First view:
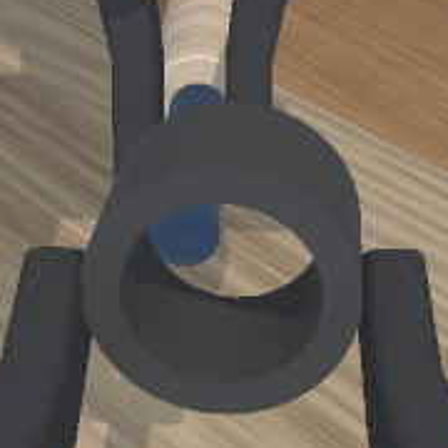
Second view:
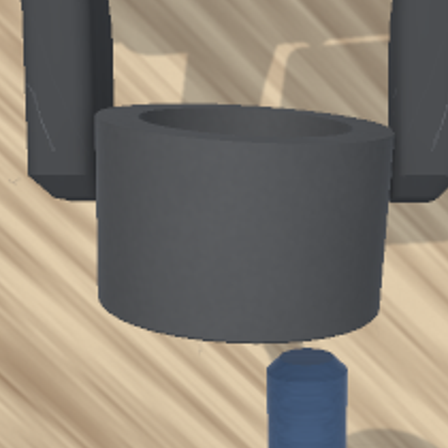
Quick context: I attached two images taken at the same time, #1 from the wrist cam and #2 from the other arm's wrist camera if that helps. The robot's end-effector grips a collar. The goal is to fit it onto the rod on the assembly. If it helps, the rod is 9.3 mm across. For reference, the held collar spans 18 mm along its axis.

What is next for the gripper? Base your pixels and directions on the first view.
Swing the collar's rear end 4° to the right, pivoting on its leading end. Move the collar 6 mm to the left and 8 mm away from the viewer. Then slide it straight on.
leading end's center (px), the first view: (235, 217)
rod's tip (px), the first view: (182, 239)
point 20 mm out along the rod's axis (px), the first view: (172, 323)
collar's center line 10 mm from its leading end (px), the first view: (227, 258)
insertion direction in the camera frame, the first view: [-0.01, -0.39, 0.92]
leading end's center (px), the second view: (240, 300)
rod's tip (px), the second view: (306, 356)
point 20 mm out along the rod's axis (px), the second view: (305, 178)
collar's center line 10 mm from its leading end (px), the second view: (243, 205)
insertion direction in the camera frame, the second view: [0.00, 0.93, 0.38]
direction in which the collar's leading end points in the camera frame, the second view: [-0.06, 0.92, 0.38]
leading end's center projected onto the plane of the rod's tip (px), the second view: (242, 378)
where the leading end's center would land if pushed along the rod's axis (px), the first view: (236, 186)
